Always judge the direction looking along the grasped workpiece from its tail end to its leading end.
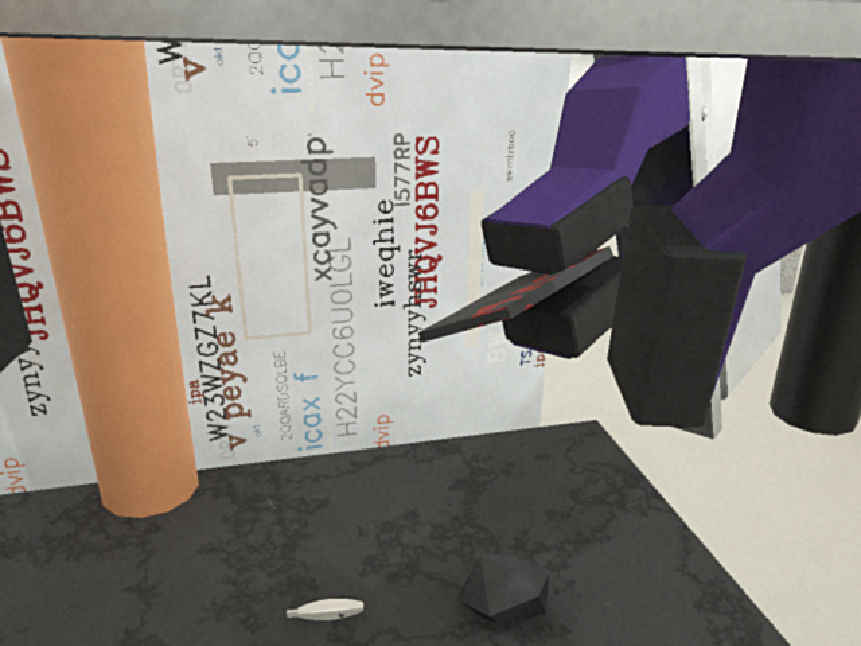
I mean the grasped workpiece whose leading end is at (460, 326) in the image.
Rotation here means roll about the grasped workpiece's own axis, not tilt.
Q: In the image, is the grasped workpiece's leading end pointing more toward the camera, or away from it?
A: Toward
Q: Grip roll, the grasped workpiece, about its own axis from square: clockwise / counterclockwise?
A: Clockwise
